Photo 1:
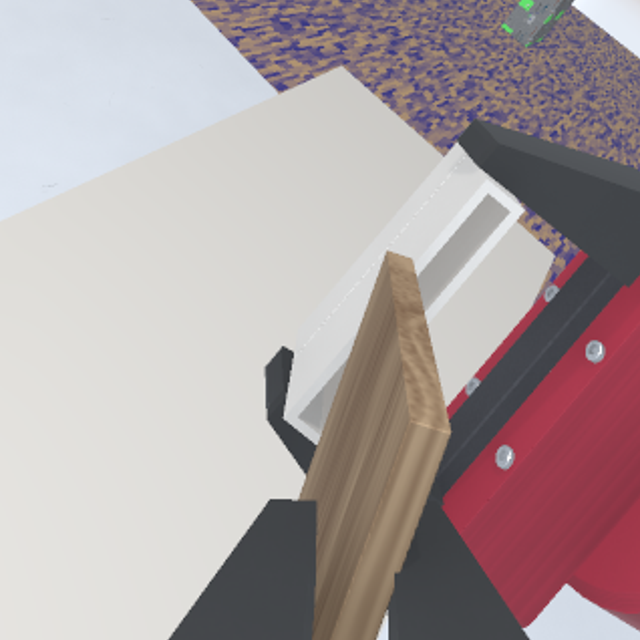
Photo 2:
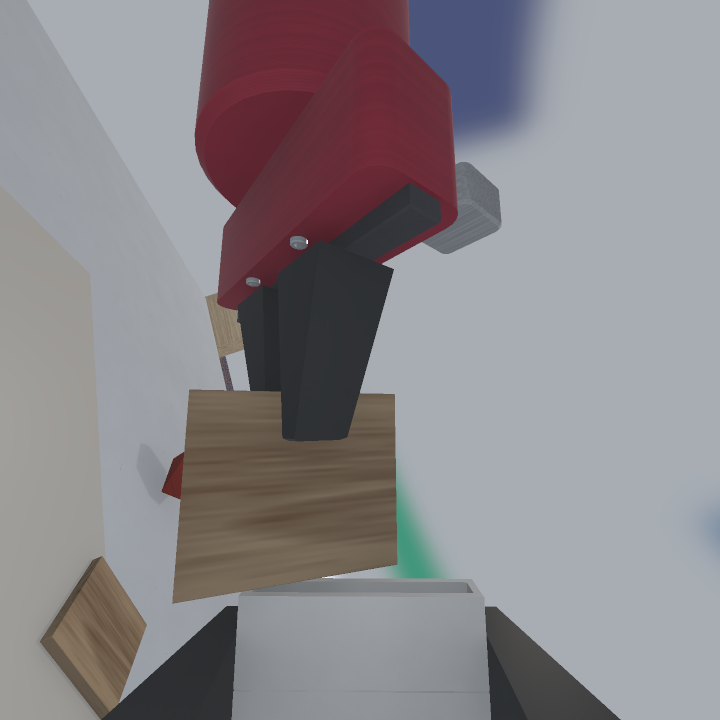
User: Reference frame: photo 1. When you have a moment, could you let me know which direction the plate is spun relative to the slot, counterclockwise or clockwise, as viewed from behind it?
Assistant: Counterclockwise
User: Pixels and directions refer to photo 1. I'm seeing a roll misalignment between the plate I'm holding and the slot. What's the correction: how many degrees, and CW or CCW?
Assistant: 20.9° CW
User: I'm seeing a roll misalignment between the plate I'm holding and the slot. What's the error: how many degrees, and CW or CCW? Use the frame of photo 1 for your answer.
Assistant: 20.9° CCW
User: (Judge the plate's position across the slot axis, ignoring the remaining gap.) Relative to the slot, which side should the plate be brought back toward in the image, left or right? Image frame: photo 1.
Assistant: Right
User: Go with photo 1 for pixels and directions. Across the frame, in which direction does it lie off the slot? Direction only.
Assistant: left
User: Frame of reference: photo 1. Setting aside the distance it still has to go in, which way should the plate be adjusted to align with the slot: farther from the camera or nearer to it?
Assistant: Nearer
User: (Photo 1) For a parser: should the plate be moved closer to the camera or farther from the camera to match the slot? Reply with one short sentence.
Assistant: It should be moved closer to the camera.
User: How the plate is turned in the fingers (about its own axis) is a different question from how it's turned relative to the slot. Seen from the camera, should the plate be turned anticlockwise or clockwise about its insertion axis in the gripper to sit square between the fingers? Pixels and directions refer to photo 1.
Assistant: Anticlockwise
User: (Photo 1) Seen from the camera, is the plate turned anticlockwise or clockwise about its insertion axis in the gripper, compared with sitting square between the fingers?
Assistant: Clockwise
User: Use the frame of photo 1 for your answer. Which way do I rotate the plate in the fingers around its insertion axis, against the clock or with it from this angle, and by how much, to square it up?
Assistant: Against the clock, 18.0°
